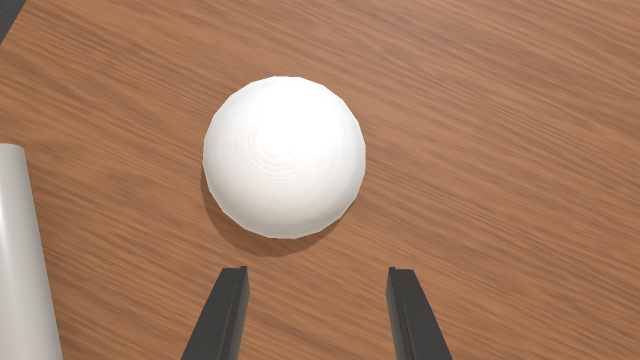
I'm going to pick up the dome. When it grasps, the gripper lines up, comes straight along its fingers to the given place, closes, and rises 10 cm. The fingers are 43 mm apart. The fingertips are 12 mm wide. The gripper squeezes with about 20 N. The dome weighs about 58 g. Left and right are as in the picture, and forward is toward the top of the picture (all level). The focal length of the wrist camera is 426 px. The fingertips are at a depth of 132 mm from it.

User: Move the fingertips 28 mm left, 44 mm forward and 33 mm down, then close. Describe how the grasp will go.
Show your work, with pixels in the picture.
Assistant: Open fingertips: (196, 158) and (303, 158)
Their height above the table: 20 mm
Way in: a finger hits the dome at (302, 193).
Answer: A finger hits the dome on the way in.

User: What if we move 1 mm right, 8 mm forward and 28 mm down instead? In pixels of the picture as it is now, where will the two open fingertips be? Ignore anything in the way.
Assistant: (264, 249) and (378, 249)

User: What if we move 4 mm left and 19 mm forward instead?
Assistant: (236, 216) and (372, 217)
